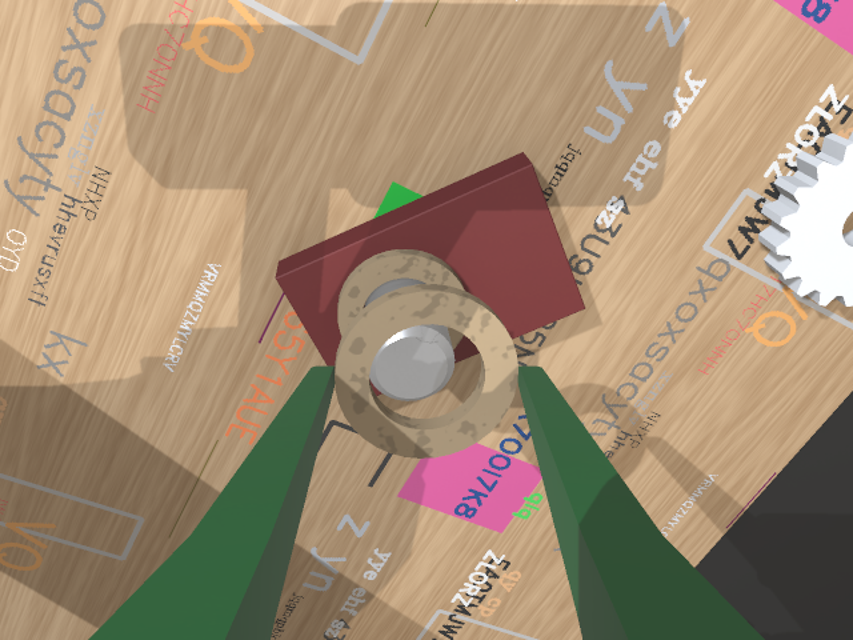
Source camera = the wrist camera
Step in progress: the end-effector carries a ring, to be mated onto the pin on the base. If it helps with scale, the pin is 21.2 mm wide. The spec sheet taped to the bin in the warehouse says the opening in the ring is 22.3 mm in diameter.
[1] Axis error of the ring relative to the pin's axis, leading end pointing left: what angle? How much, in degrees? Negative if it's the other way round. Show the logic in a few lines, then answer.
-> Leading end at (425, 368)
10 mm back along its center line: (430, 391)
If it were straight, that would be at (430, 396)
The difference has a component of 1.3 px right
At about 5.41 px/mm, that's 1.3 / 5.41 = 0.2 mm
Its rear end leans asin(0.2 / 10) = 1° that way, so its leading end points left
=> 1

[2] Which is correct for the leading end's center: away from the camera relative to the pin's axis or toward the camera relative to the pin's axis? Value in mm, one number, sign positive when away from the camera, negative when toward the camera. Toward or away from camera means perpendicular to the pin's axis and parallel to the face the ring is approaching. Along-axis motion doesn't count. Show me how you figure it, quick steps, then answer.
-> Leading end at (425, 368), pin at (411, 368)
Gap along the axis ≈ 25.8 mm
Pushed straight on, it lands at (414, 309)
Its miss has a component of 57.6 px toward the camera
Scale that way ≈ 3.75 px/mm
Offset = 57.6 / 3.75 = 15.4 mm
=> -15.4

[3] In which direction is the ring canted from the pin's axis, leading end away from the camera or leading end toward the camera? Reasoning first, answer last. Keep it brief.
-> Leading end at (425, 368)
10 mm back along its center line: (430, 391)
If it were straight, that would be at (430, 396)
The difference has a component of 4.9 px toward the camera
At about 4.52 px/mm, that's 4.9 / 4.52 = 1.1 mm
Its rear end leans asin(1.1 / 10) = 6° that way, so its leading end points away from the camera
=> away
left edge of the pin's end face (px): (376, 374)
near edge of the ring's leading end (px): (411, 284)
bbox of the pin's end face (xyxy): [375, 336, 447, 398]
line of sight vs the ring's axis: 26 degrees
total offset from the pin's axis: 15.6 mm
